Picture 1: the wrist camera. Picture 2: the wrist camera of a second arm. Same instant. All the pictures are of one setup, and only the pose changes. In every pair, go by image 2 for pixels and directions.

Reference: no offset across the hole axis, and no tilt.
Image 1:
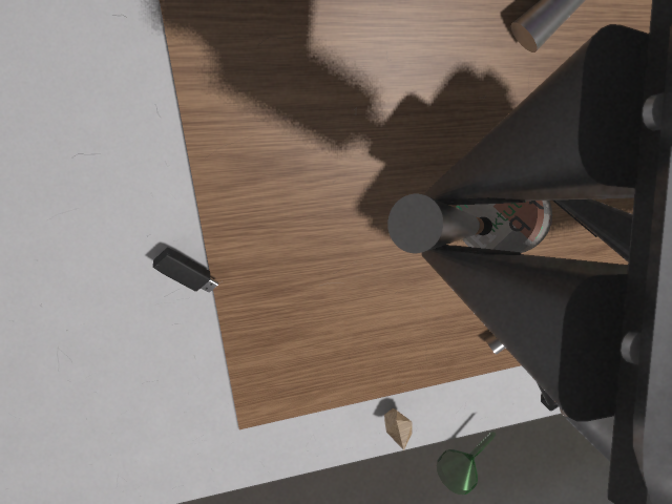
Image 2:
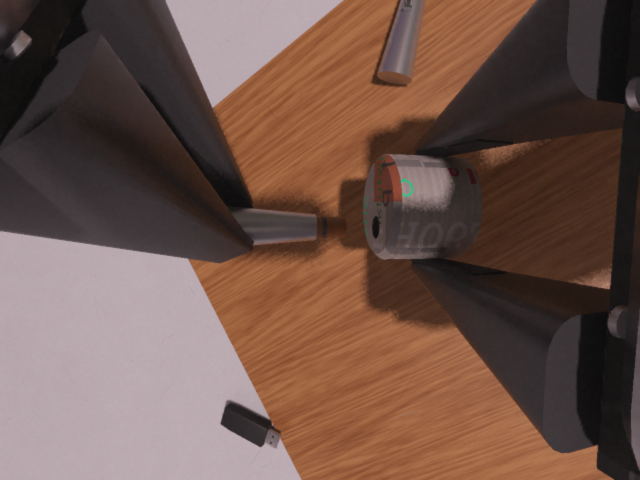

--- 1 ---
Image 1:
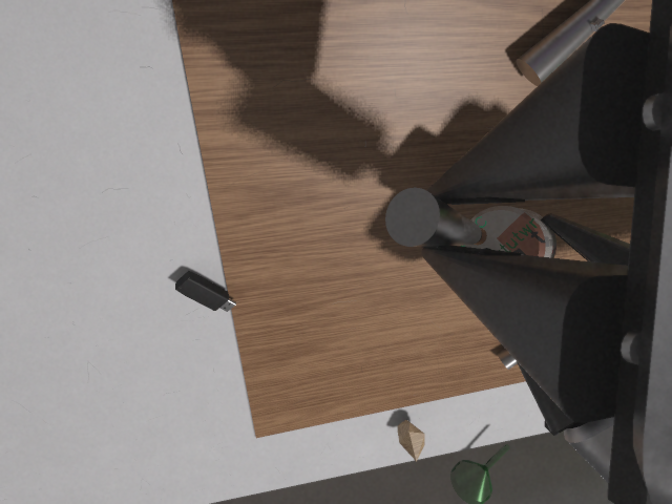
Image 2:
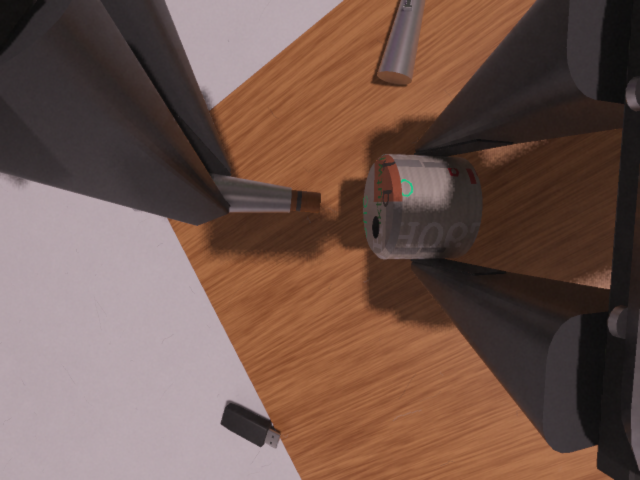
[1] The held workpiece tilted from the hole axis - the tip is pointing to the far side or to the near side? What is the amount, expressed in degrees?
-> near side, 3 deg

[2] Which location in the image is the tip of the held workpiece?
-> [319, 202]

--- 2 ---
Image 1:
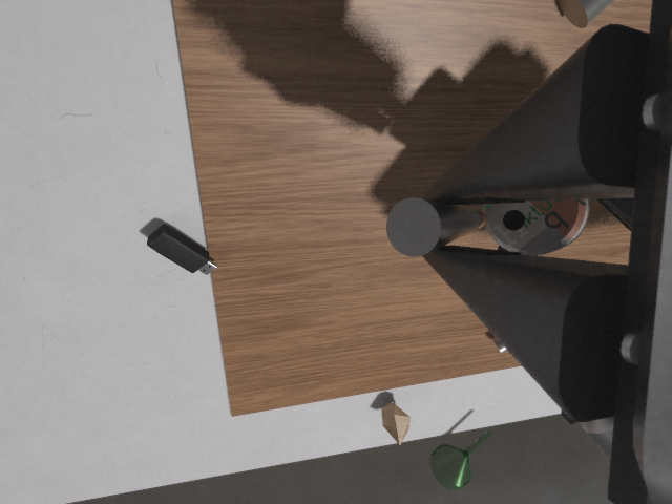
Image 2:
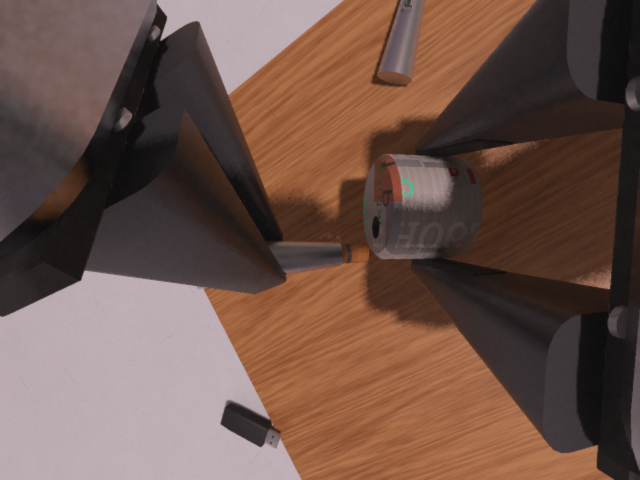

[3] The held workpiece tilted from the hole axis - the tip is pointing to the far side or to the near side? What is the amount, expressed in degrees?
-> far side, 1 deg

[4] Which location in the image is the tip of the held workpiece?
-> [366, 252]

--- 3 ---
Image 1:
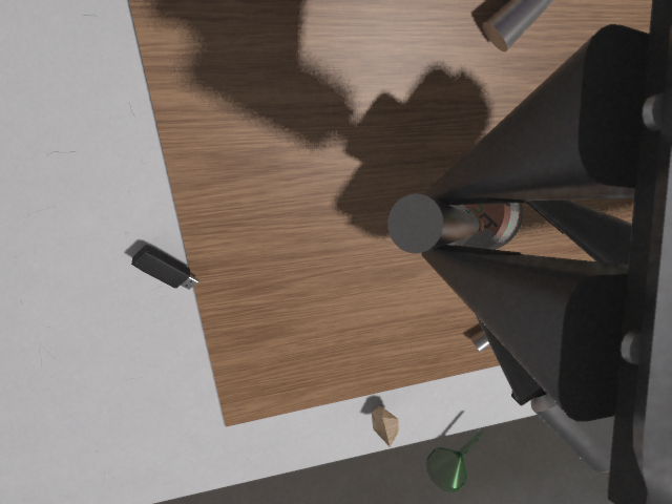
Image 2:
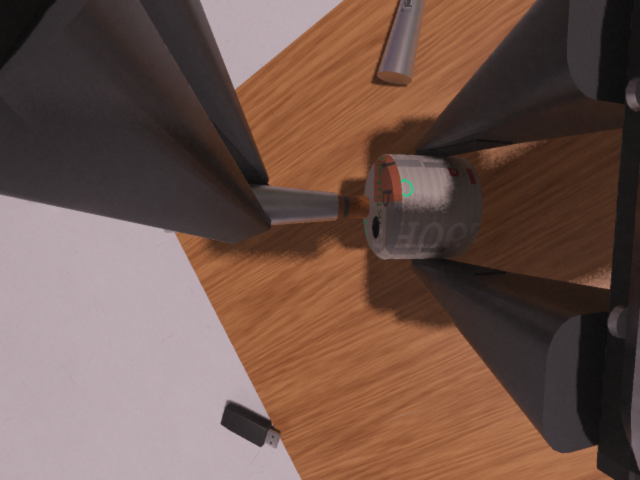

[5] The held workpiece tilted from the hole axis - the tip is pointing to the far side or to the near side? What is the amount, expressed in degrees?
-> 0 deg

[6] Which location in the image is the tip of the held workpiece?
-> [366, 206]

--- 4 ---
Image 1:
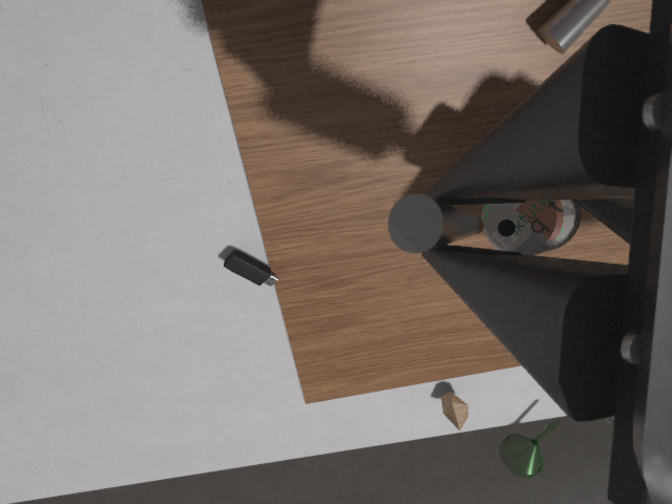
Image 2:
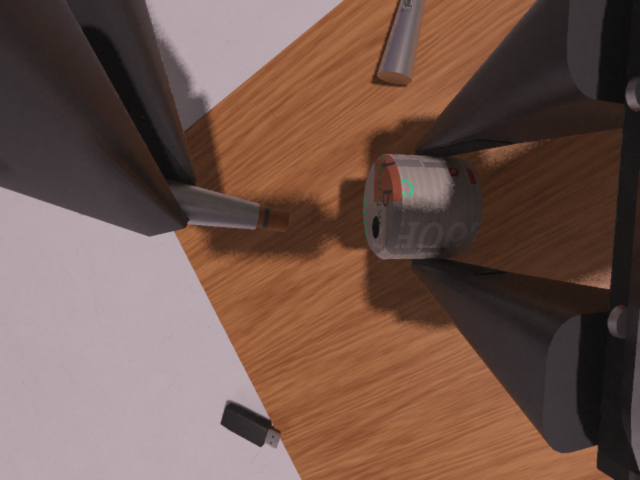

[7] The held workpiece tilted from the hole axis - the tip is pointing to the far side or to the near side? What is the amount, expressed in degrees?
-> far side, 6 deg

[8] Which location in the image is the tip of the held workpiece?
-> [286, 221]

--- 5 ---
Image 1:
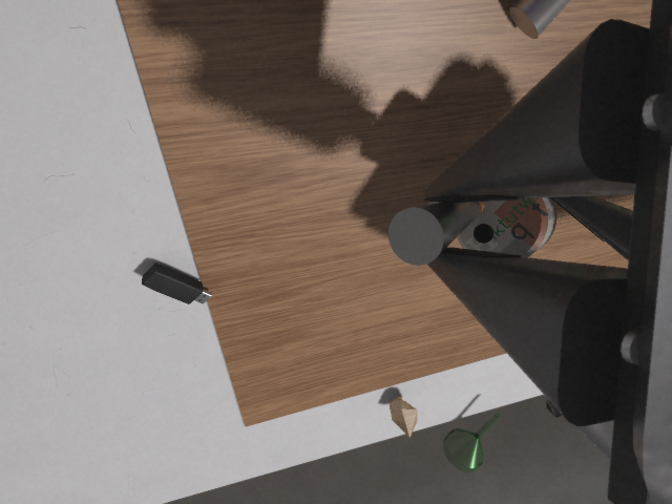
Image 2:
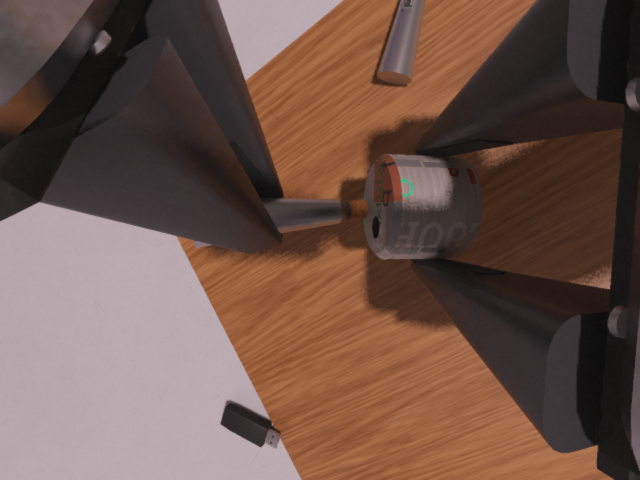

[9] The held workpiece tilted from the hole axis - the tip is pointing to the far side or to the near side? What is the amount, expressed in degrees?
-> far side, 4 deg

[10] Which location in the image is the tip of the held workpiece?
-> [364, 209]
